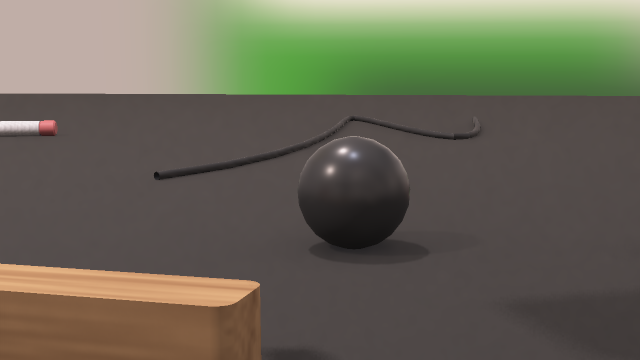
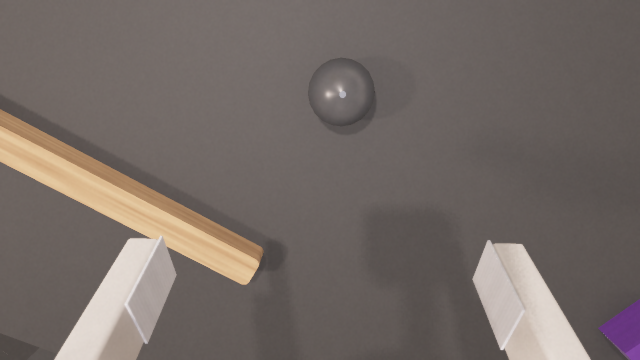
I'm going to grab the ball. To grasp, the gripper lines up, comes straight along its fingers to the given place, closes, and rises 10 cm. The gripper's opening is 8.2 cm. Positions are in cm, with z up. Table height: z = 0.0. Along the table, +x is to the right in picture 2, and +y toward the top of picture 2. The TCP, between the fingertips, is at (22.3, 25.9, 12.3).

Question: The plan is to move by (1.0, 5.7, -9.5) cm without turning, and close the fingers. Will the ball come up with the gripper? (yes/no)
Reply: no

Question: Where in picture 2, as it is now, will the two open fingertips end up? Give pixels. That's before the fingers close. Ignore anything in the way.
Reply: (260, 50) and (433, 52)

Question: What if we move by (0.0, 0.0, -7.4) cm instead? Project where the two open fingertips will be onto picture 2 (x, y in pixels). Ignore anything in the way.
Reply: (236, 179) and (413, 181)

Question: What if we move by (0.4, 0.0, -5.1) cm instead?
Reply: (233, 195) and (438, 197)
